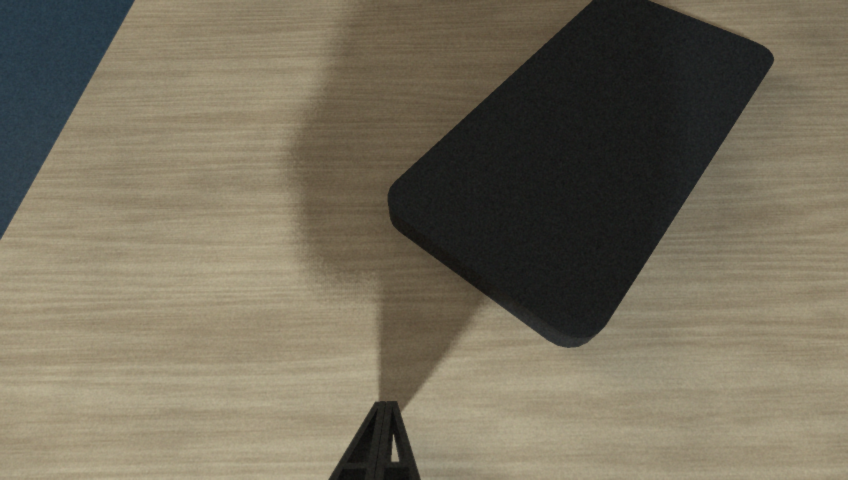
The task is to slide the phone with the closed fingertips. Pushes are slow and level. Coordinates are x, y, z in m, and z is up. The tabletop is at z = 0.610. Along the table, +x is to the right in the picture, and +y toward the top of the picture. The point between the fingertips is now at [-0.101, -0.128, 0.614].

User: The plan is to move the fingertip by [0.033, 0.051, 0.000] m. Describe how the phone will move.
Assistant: It slides along with almost no turn.

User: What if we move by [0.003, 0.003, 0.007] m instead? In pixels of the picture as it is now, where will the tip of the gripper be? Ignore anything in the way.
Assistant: [395, 397]

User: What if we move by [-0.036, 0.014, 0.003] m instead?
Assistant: [255, 357]

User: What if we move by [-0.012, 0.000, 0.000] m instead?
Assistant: [341, 413]
